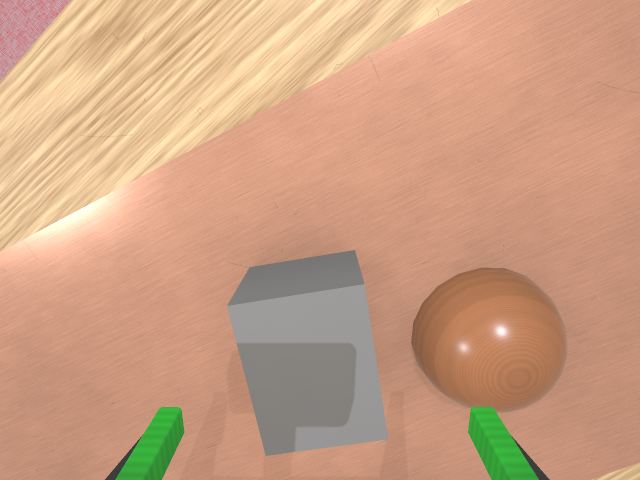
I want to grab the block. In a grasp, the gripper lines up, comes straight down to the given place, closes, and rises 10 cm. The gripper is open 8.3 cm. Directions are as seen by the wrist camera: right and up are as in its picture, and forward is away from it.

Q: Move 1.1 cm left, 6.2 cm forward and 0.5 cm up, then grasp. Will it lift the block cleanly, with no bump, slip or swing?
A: Yes

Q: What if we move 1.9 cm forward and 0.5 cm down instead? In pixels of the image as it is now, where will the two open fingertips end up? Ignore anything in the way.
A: [204, 406] and [445, 406]

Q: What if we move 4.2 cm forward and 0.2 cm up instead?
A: [221, 363] and [426, 363]

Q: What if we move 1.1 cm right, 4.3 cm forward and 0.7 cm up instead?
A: [249, 351] and [453, 351]

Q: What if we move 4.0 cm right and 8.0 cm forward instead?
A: [319, 343] and [483, 343]
